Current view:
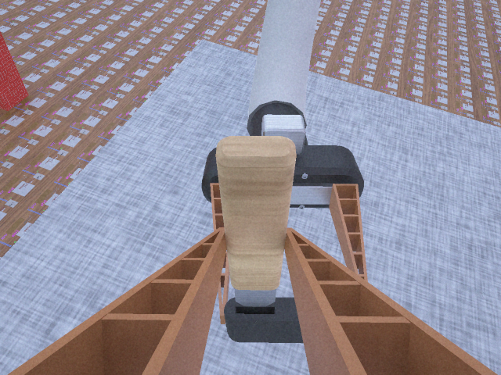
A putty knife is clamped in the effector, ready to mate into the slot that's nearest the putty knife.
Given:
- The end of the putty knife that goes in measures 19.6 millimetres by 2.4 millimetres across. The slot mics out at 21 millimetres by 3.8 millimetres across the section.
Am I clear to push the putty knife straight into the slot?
Yes. It's lined up and straight, so push it straight in.

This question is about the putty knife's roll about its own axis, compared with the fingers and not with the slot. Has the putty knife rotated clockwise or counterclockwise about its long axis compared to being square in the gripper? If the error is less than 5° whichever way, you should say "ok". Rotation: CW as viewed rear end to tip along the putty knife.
ok

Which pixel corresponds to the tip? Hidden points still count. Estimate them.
(255, 305)

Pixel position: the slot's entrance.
(255, 310)

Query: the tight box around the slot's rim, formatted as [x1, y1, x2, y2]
[235, 306, 275, 313]

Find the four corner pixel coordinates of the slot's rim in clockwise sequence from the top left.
(235, 306), (274, 306), (275, 313), (235, 313)

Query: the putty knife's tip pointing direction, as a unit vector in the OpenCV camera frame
[0.01, 0.63, 0.78]

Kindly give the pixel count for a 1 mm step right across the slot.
1.9

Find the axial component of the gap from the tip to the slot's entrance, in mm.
7.5

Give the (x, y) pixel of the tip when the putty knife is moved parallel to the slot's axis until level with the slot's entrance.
(255, 310)

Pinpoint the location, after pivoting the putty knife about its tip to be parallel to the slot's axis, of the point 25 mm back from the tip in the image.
(255, 284)

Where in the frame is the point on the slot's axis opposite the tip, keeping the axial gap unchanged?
(255, 304)

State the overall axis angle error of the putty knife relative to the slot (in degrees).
0
